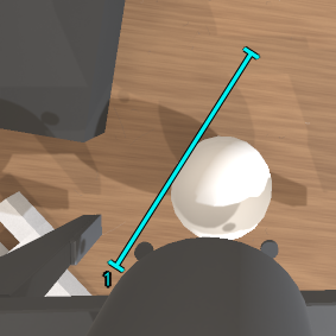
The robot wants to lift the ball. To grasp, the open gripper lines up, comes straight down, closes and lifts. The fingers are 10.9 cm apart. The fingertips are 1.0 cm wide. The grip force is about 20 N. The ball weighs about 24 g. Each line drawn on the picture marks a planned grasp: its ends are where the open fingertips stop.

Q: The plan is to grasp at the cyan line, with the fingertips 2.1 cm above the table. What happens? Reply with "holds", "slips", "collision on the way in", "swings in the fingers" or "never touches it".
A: slips
